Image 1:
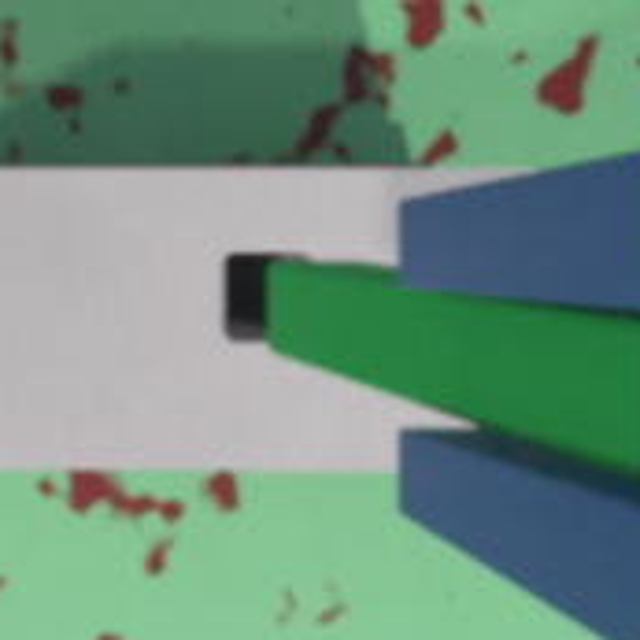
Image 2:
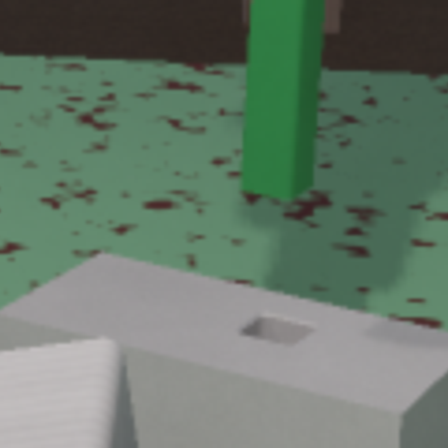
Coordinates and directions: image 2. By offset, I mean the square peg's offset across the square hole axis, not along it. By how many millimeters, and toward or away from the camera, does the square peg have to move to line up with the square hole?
1 mm toward the camera.
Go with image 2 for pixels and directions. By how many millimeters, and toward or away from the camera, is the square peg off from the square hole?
1 mm away from the camera.
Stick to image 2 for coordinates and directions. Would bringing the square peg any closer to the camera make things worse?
No
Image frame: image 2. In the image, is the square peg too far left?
Yes
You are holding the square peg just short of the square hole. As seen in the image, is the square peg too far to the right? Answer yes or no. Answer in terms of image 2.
No
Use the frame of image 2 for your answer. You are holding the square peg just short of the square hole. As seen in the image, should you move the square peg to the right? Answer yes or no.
Yes
